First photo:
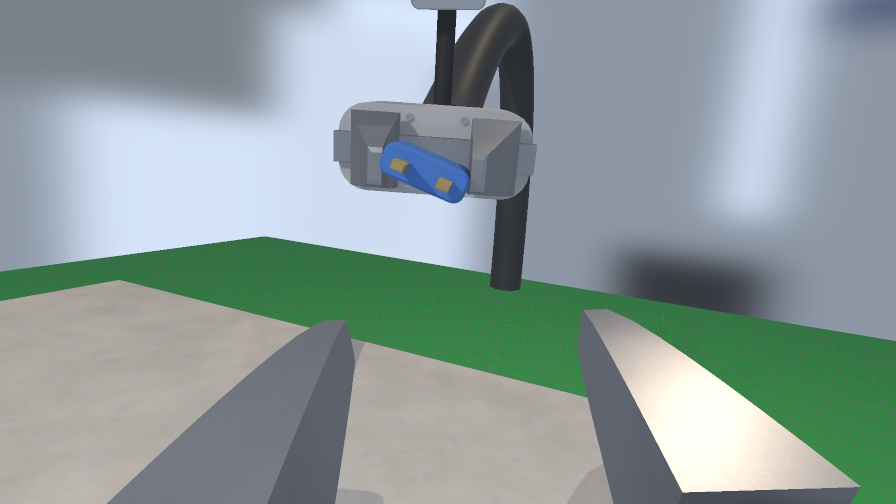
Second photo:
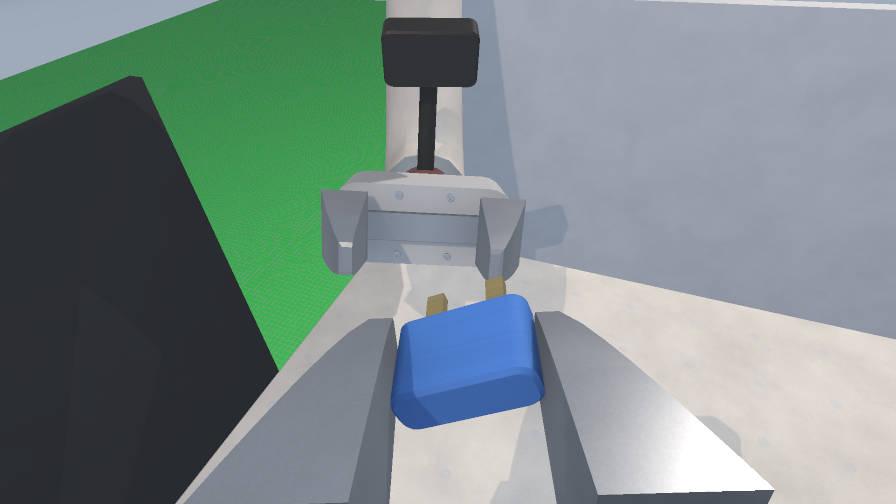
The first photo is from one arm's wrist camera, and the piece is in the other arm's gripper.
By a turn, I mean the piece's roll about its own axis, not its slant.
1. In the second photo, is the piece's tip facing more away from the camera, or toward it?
Away
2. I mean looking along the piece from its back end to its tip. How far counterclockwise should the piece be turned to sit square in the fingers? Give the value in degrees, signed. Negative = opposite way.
-19
